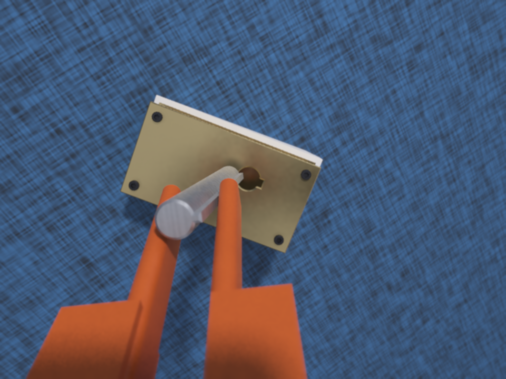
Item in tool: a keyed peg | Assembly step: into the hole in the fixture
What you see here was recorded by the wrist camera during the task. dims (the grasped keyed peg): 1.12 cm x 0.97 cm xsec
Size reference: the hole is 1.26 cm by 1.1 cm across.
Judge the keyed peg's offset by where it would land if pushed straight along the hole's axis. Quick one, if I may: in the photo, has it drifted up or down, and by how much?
Up, 3 mm

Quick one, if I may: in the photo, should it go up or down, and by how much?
Down, 3 mm

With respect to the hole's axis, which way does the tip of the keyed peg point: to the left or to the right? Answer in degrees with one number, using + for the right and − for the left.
5

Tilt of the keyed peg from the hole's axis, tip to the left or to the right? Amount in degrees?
right, 5 deg

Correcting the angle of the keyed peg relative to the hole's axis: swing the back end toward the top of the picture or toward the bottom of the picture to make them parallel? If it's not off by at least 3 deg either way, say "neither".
neither

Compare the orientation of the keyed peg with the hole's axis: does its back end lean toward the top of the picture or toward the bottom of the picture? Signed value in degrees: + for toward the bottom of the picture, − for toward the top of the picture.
-2

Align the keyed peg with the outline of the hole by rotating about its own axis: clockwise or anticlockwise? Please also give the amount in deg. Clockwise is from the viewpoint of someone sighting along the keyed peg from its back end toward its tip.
clockwise, 28 deg

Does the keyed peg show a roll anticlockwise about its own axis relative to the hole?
yes
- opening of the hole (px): (248, 178)
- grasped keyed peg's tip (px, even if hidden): (228, 176)
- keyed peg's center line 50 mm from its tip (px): (205, 195)
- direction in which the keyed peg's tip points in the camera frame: [0.09, -0.15, 0.99]

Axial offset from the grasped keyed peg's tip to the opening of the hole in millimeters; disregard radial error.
Can't tell exactly when looking along the axis: roughly 6 to 26 mm. A side view would help.
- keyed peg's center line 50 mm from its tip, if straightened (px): (218, 200)
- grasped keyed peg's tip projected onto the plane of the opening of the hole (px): (230, 172)
